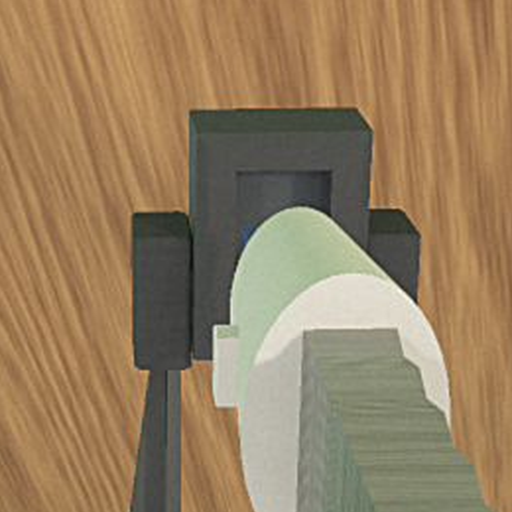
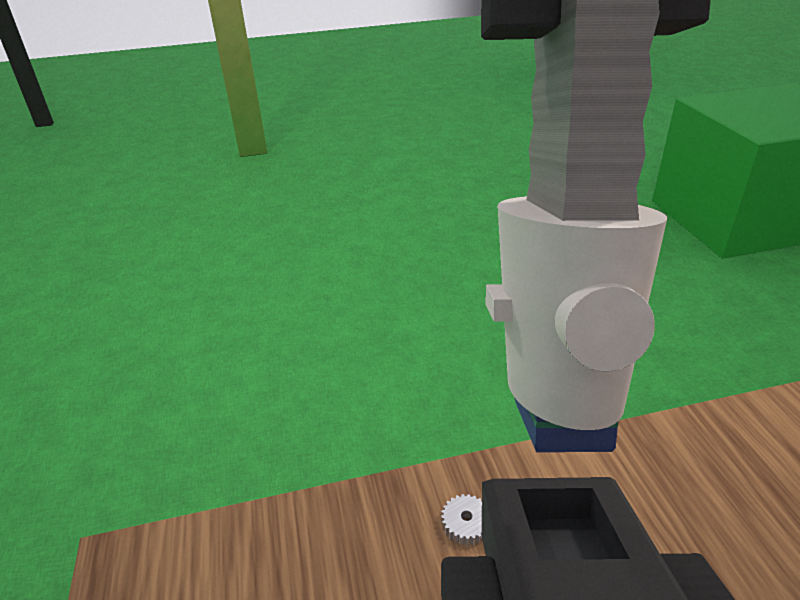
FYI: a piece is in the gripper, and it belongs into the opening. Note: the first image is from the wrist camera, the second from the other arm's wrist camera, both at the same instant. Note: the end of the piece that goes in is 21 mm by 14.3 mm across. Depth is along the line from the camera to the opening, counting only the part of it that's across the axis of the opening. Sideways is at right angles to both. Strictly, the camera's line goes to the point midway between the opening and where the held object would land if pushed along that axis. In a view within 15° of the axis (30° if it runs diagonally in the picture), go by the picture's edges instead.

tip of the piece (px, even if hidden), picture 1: (286, 285)
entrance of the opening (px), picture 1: (282, 232)
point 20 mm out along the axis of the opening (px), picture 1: (302, 281)
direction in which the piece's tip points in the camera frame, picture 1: [0.00, -0.28, 0.96]
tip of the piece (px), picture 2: (560, 426)
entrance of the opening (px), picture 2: (568, 520)
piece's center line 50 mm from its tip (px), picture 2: (578, 162)
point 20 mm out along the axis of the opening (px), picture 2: (574, 431)
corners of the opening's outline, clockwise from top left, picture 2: (517, 488), (592, 487), (630, 558), (539, 560)
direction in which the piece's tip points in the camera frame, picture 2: [0.01, 0.96, 0.27]
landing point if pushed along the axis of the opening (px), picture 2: (555, 521)
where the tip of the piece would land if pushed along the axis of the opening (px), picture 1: (266, 232)
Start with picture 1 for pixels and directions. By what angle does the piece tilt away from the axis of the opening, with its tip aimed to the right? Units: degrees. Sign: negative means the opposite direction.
-1
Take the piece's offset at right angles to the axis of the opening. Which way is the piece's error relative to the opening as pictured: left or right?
Left
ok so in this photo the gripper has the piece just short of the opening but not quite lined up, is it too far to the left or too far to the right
too far to the left
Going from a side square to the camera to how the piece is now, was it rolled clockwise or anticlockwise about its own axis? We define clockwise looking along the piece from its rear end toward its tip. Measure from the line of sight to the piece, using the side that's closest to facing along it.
clockwise
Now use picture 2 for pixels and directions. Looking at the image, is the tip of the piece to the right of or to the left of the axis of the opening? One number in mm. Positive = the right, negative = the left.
-2.6
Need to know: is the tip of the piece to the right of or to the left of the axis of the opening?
left
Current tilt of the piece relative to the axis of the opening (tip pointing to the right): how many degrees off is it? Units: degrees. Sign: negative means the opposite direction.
-1
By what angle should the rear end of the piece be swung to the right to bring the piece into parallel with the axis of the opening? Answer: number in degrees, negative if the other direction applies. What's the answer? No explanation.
-1
